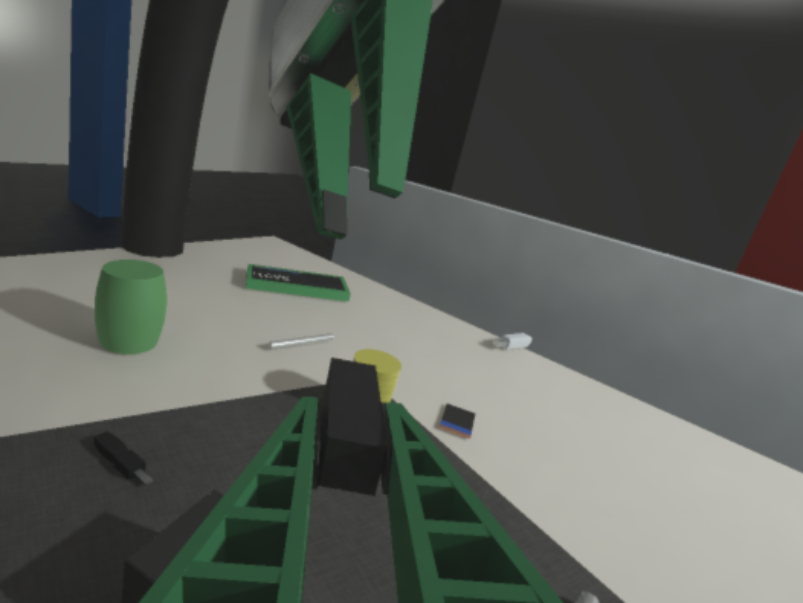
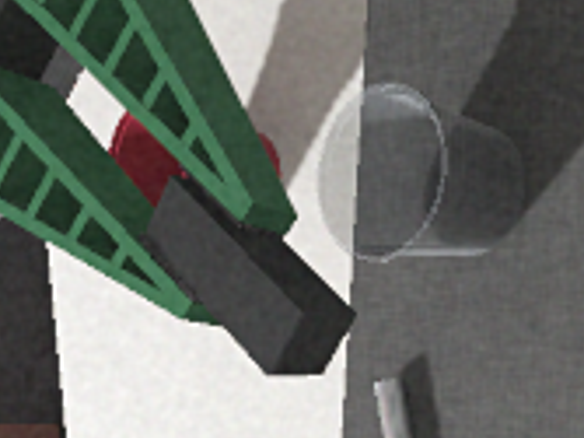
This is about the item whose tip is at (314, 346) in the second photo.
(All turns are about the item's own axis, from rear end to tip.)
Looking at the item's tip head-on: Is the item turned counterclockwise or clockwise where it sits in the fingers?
counterclockwise
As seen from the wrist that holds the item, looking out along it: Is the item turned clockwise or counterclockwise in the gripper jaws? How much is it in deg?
clockwise, 8 deg
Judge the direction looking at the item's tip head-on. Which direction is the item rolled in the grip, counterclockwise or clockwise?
counterclockwise
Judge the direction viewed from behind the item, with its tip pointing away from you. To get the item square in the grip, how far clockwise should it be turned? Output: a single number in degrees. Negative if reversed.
-8
